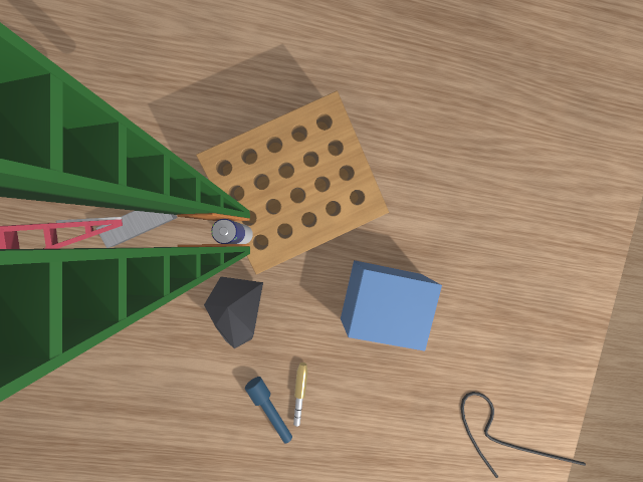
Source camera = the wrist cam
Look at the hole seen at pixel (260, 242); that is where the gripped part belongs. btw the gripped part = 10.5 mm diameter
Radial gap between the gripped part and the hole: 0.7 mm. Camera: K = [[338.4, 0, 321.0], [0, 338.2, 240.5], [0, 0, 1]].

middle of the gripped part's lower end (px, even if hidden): (243, 234)
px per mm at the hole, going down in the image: 1.3
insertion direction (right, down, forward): [-0.09, -0.11, 0.99]
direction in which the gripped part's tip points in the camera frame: [-0.06, 0.01, 1.00]
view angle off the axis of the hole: 8°
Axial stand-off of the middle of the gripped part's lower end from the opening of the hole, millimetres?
Hard to tell from nearly end-on: probably 57 to 85 mm. A side view would help.
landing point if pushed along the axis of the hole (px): (257, 224)
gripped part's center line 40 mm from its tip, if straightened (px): (229, 243)
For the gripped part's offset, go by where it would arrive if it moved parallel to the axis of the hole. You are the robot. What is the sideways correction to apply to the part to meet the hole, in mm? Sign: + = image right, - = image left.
+1.9 mm
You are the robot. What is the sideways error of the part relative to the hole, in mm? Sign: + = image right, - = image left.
-1.9 mm
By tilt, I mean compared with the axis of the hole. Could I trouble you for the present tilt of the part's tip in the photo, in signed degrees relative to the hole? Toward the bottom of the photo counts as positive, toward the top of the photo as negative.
+7°
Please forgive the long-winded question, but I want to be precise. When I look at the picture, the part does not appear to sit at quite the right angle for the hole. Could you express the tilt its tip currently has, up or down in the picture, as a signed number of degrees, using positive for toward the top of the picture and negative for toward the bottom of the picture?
-7°
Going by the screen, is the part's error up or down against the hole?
The error is up on the screen.
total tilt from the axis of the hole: 7°
